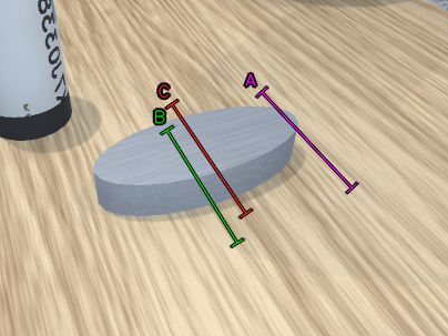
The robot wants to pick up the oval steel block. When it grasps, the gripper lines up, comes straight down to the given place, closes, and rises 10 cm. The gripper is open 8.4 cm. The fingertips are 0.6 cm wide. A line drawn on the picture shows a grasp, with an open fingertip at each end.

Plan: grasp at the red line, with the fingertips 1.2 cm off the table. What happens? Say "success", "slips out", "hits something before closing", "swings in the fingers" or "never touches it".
success
